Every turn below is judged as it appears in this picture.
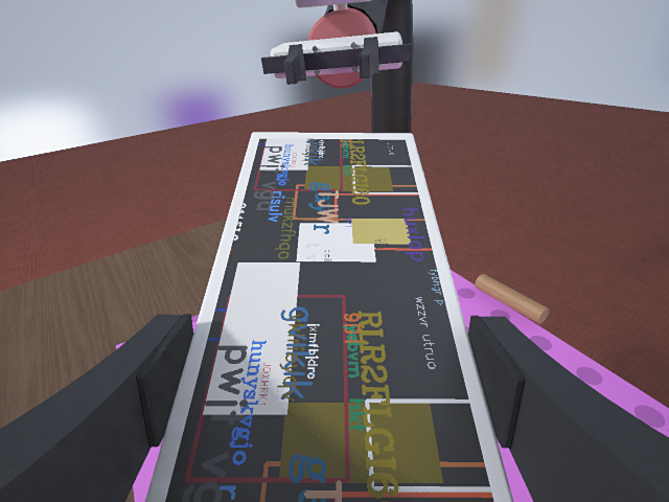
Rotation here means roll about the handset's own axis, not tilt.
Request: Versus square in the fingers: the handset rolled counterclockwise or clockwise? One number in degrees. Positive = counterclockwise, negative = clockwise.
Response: 0
